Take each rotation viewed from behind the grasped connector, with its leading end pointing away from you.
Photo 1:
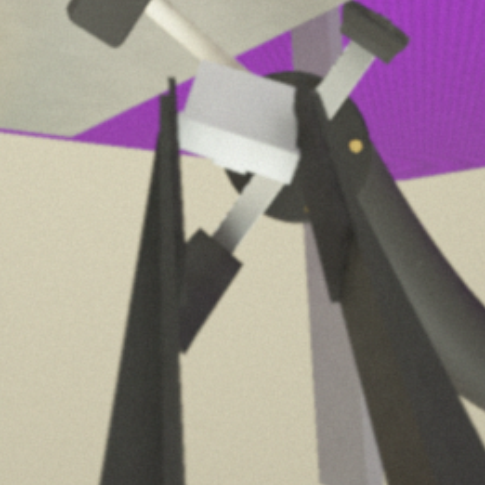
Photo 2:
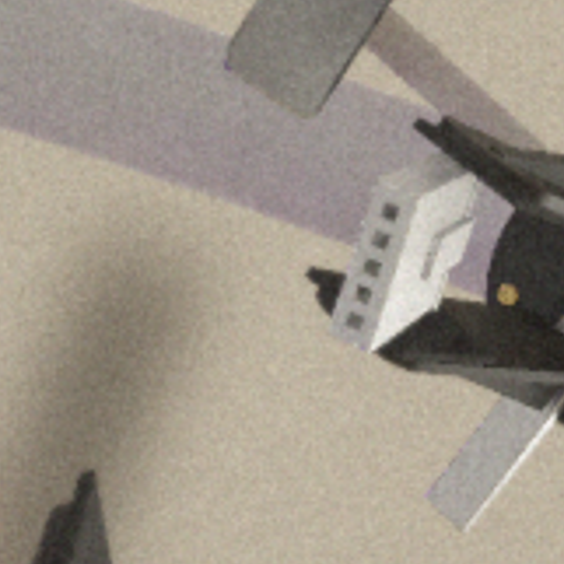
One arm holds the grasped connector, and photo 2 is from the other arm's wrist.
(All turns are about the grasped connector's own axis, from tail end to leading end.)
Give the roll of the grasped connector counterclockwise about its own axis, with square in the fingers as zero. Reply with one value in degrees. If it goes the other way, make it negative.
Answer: -15.4
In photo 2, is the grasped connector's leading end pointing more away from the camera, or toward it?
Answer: toward
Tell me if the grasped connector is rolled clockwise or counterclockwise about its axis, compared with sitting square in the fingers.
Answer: clockwise
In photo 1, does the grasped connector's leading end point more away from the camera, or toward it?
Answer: away
